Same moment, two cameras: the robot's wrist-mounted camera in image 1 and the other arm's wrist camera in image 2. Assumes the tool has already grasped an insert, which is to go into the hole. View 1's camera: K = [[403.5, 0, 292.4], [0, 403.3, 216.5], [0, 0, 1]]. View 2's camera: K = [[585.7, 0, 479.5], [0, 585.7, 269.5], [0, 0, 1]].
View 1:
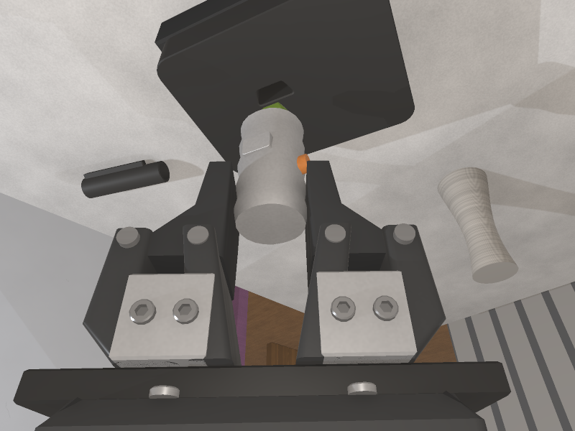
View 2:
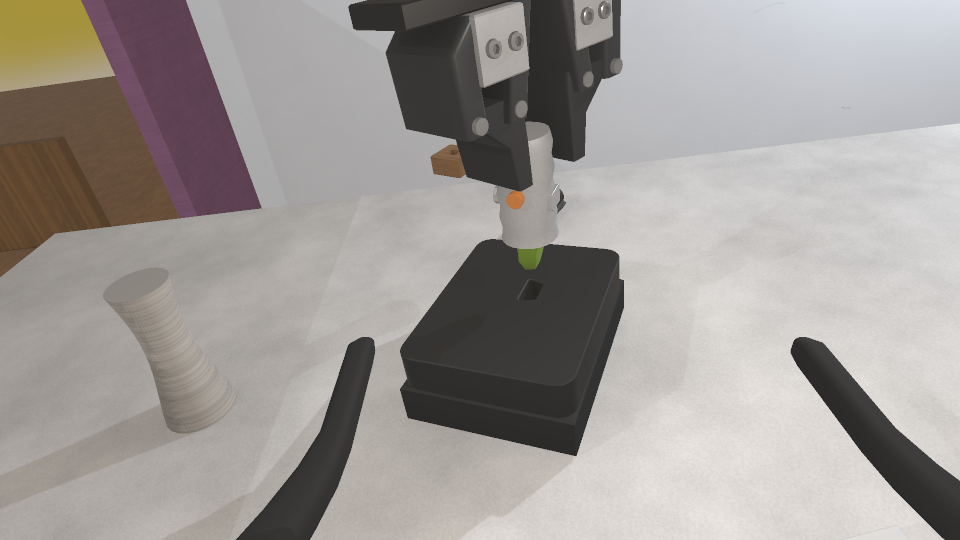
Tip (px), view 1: x=272, y=109
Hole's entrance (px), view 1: x=272, y=93
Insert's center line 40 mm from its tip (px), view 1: x=271, y=199
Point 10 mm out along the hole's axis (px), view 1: x=272, y=110
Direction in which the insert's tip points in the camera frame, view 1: [-0.02, -0.79, 0.61]
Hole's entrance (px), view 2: x=531, y=289
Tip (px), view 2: x=533, y=263
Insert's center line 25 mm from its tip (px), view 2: x=527, y=201
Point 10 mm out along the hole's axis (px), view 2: x=529, y=267
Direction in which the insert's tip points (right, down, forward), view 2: [0.13, 0.84, 0.53]
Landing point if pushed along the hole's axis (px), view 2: x=535, y=292
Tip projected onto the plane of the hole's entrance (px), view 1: x=273, y=87

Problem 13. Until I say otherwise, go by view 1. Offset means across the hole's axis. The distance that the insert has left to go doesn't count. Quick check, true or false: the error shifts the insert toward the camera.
True

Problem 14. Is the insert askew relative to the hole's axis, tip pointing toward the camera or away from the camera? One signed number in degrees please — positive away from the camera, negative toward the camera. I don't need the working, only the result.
0

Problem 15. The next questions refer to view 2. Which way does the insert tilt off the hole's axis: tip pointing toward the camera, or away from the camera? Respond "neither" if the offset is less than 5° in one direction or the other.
neither
